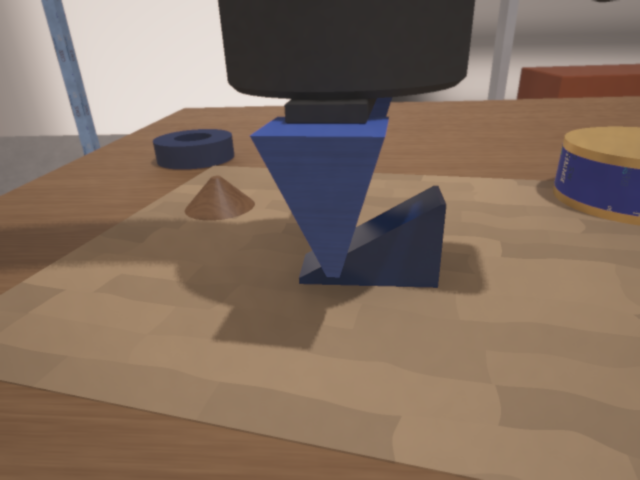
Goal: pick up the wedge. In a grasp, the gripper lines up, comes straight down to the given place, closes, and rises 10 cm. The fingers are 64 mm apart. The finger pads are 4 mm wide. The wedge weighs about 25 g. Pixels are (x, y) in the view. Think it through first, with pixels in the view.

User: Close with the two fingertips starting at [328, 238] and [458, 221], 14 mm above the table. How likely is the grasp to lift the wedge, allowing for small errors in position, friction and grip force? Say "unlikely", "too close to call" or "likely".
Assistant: Way in: clear.
The fingers overlap it by 9 mm from their tips.
They meet a corner or a slope.
That's too steep for friction to hold.
Answer: unlikely
